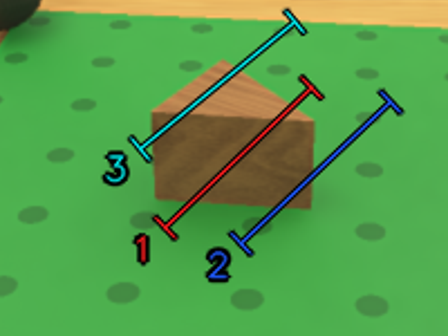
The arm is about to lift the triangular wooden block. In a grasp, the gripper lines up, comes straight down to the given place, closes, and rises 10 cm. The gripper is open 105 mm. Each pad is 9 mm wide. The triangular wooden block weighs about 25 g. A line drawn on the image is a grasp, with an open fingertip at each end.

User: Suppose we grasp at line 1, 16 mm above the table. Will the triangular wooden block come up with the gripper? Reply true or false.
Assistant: true
